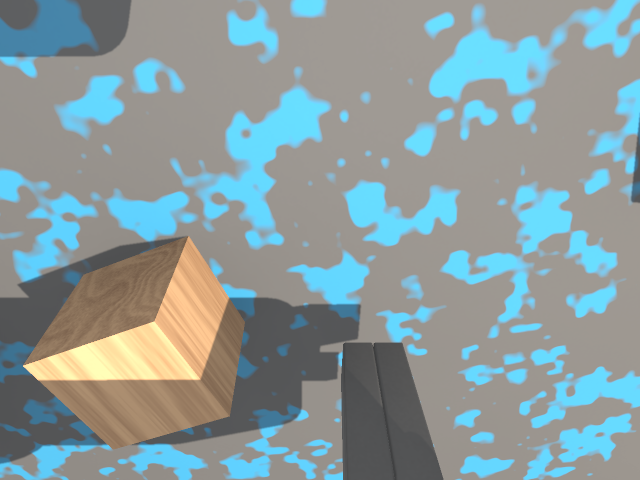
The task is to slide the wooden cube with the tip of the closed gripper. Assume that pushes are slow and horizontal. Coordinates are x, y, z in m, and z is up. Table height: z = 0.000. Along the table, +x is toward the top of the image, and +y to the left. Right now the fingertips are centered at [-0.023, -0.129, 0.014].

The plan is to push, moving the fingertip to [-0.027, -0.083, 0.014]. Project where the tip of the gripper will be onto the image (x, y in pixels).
[166, 377]

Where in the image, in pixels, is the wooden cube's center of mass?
[151, 340]

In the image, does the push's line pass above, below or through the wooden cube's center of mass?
Below it

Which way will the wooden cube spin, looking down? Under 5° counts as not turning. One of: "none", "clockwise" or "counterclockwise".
clockwise
